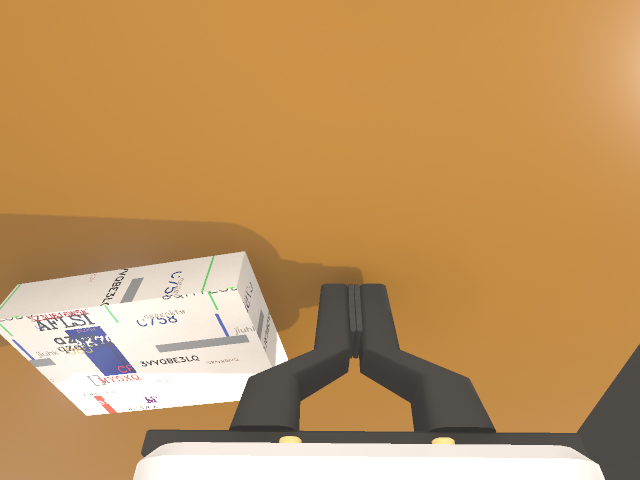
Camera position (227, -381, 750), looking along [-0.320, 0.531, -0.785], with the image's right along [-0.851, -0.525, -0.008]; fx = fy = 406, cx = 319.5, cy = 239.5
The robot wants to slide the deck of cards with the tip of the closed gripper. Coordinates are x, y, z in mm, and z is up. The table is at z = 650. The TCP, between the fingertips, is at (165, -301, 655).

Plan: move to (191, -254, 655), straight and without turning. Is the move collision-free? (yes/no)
no
